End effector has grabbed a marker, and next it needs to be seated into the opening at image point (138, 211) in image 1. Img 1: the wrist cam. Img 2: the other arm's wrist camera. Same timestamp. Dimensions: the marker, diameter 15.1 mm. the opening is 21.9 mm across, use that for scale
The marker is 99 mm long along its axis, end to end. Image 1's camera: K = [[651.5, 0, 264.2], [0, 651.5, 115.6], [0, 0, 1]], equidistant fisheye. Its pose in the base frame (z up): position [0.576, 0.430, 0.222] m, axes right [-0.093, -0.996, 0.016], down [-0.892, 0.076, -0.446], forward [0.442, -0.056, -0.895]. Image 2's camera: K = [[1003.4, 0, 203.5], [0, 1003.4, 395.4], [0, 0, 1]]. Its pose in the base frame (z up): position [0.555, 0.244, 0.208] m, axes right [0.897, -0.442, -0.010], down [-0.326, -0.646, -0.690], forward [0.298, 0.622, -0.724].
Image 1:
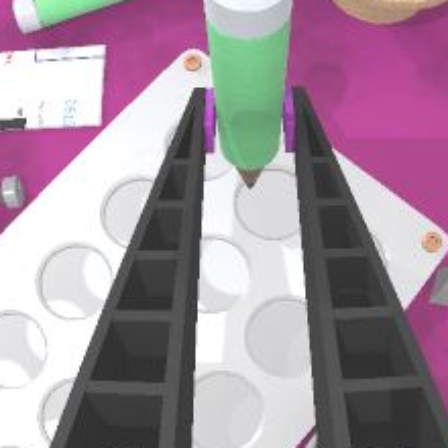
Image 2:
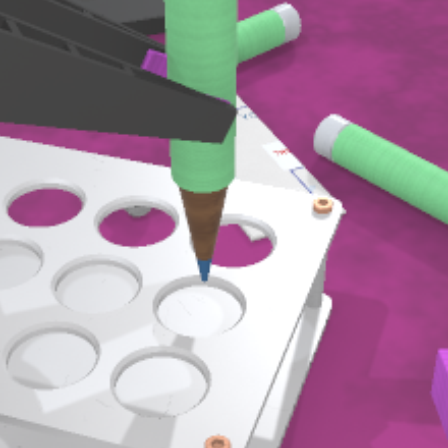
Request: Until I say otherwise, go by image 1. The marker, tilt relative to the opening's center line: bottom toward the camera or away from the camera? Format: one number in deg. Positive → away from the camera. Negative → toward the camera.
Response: 0

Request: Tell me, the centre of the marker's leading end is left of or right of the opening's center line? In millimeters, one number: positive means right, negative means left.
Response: 34

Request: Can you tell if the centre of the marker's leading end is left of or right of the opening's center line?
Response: Right
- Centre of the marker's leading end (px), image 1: [250, 186]
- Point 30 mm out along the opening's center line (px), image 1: [119, 174]
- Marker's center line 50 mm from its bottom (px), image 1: [249, 109]
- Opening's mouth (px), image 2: [136, 220]
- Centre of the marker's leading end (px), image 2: [204, 279]
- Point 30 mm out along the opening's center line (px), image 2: [129, 125]
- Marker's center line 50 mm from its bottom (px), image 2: [202, 106]
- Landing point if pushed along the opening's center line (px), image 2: [204, 284]
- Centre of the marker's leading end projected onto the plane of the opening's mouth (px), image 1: [250, 188]
